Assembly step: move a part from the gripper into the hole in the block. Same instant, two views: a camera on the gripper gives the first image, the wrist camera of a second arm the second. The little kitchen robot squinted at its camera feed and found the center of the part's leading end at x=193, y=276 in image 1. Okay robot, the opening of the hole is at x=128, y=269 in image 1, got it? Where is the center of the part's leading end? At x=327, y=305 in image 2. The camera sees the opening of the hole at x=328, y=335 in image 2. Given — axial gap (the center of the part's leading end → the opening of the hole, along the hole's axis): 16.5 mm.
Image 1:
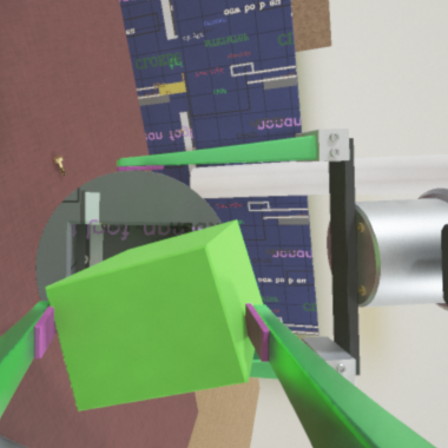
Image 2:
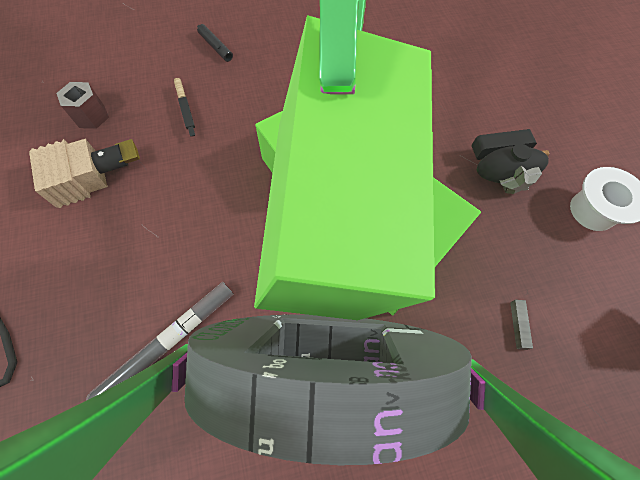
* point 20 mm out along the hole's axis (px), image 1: x=126, y=278
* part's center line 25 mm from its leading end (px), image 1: x=181, y=288
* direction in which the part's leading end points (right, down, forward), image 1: [0.29, 0.00, 0.96]
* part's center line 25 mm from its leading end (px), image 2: x=333, y=230
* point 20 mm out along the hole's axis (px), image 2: x=331, y=285
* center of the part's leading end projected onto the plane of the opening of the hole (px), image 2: x=325, y=357
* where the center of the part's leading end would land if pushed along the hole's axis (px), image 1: x=190, y=268
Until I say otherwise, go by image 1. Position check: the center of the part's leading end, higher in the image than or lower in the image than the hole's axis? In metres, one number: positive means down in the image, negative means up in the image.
-0.0003
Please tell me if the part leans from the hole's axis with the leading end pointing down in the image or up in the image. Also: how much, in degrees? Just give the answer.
1 degree down
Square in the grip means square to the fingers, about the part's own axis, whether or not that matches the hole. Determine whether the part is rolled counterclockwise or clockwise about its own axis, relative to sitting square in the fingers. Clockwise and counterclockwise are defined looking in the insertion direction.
counterclockwise
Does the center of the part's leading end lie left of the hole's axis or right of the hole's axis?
right
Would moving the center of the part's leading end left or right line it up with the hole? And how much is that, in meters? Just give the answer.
0.0323 m left
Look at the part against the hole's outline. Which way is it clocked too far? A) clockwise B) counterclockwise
B
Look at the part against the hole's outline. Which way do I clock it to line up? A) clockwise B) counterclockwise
A
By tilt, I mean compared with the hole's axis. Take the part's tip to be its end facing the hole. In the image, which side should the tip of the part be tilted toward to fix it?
Left
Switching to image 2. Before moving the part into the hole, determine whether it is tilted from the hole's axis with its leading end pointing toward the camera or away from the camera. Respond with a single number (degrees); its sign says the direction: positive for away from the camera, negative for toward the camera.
-17
